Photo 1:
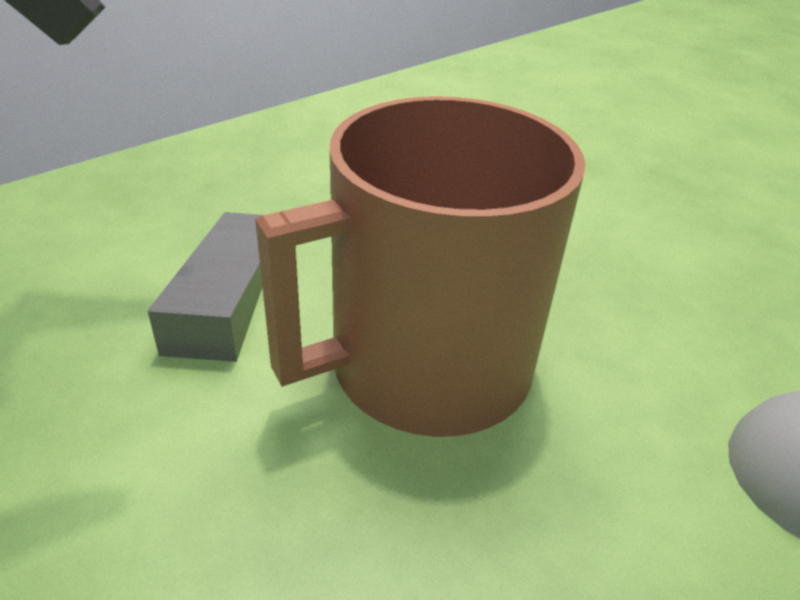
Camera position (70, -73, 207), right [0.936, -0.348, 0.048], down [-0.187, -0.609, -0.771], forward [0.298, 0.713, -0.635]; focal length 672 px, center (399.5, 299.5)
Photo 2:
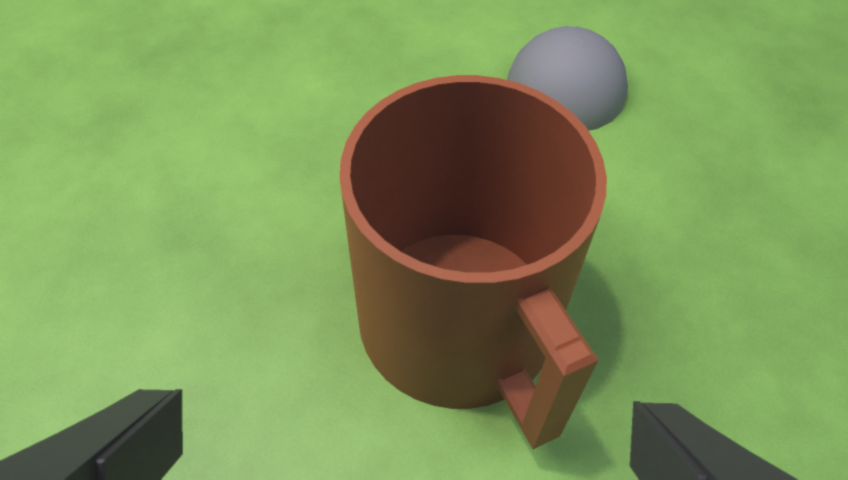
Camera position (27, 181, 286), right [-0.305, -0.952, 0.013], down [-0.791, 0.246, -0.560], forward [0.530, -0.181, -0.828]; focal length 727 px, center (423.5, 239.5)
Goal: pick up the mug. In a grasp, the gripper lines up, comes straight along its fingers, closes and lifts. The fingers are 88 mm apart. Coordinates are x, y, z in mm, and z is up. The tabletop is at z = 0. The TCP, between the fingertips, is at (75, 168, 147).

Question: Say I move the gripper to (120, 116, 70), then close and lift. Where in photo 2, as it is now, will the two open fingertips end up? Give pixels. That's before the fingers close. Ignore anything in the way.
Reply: (385, 331) and (652, 338)

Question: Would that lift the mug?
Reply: Yes.

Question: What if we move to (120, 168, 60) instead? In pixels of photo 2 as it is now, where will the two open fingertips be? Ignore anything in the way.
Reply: (234, 386) and (501, 393)

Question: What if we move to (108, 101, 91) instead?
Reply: (441, 319) and (733, 327)
